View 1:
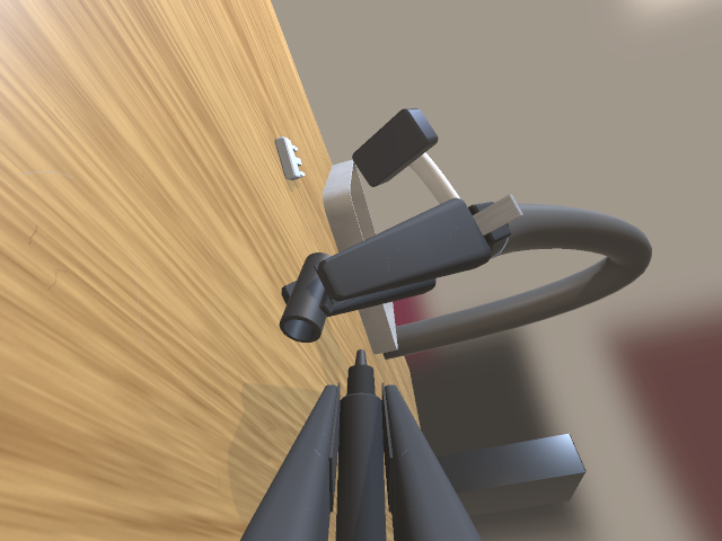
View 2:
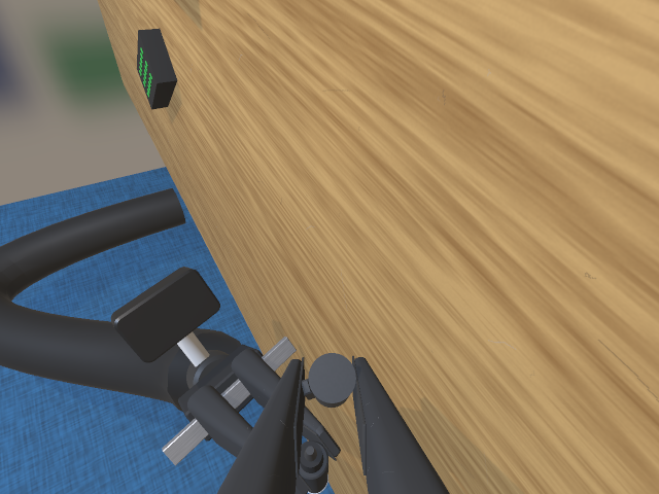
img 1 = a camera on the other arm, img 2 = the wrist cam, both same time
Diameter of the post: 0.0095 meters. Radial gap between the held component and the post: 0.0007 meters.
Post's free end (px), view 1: [361, 351]
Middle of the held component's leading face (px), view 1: [299, 330]
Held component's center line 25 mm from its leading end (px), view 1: [318, 278]
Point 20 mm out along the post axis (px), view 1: [361, 302]
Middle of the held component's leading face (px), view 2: [331, 387]
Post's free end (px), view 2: [310, 450]
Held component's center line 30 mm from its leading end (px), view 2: [332, 378]
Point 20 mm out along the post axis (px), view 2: [307, 437]
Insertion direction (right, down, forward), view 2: [-0.01, 0.63, 0.77]
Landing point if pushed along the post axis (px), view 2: [331, 390]
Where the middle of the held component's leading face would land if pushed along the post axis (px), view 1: [298, 339]

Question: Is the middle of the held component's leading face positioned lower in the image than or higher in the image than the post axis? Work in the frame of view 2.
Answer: Higher

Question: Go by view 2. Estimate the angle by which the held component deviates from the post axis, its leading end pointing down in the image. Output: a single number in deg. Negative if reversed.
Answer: -13

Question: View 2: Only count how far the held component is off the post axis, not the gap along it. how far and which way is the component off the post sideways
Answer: 7.7 mm right
